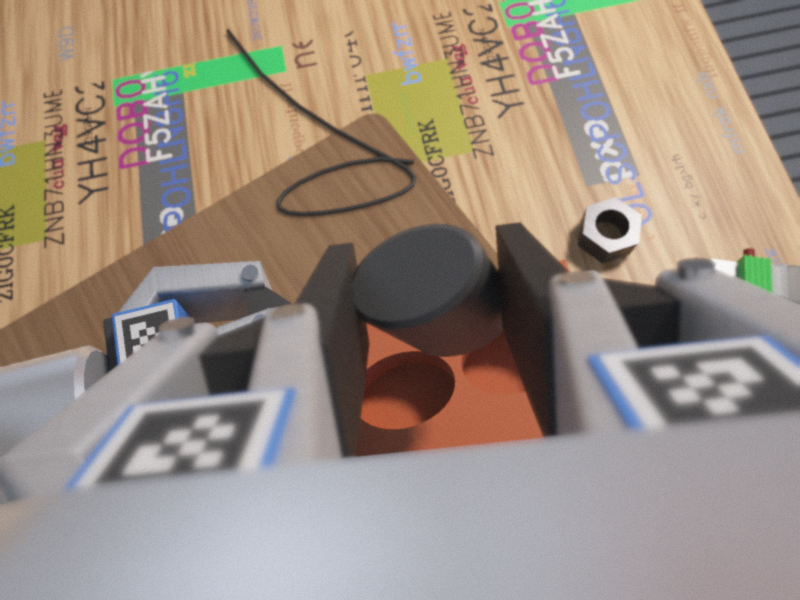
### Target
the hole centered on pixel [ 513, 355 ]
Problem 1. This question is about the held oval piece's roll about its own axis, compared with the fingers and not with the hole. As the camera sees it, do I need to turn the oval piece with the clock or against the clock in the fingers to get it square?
with
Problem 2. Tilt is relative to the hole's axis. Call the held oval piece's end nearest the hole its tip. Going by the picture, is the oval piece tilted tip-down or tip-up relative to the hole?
tip-up
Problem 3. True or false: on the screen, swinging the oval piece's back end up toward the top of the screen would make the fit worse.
False
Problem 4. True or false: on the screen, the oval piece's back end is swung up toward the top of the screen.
False
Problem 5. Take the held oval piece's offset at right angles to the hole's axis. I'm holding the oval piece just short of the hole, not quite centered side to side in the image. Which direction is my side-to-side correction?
Rightward.
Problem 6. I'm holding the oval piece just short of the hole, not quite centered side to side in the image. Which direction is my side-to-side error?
Leftward.
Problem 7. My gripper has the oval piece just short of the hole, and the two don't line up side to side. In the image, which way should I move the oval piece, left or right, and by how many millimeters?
Right, 13.1 mm
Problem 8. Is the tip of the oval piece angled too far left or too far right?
Too far right
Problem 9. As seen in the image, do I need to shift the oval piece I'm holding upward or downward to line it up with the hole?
downward
